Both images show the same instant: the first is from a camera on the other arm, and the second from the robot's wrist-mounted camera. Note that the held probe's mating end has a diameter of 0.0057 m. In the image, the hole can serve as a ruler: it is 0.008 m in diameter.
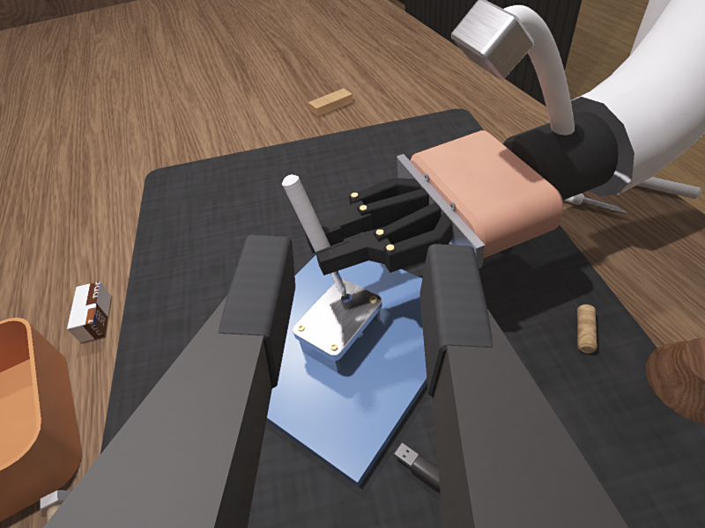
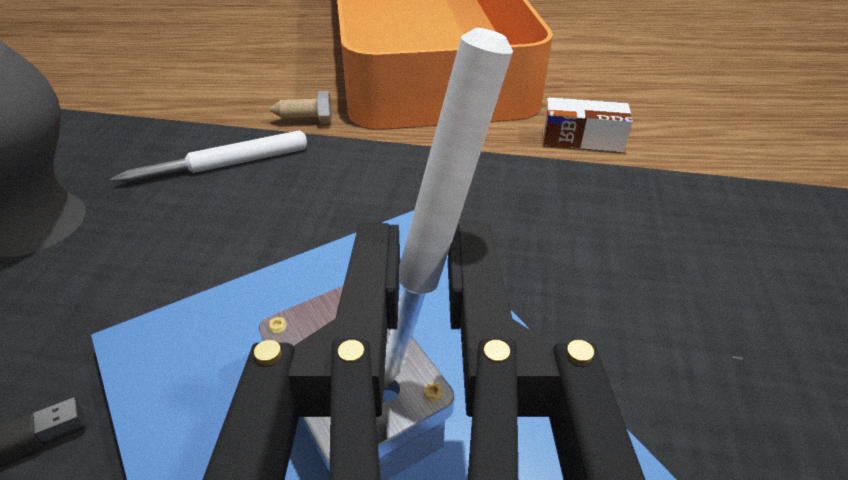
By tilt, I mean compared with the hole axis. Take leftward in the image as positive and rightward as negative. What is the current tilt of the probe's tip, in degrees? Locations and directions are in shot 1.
-12°
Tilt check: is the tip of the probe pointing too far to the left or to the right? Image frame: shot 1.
right
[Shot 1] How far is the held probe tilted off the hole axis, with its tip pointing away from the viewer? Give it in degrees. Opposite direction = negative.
-11
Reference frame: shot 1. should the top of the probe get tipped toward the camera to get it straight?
yes
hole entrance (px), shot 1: (346, 298)
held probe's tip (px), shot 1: (346, 297)
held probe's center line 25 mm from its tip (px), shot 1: (333, 271)
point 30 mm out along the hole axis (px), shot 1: (341, 268)
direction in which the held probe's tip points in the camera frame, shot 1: [0.33, 0.74, 0.59]
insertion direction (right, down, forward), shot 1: [0.09, 0.67, 0.74]
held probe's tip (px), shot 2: (385, 387)
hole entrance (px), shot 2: (385, 389)
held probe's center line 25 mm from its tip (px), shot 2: (405, 319)
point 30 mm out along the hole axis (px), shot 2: (380, 317)
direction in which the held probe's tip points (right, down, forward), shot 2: [-0.24, 0.82, 0.52]
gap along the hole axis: 0.3 mm
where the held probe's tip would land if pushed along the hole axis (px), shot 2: (385, 388)
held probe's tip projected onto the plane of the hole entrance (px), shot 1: (346, 298)
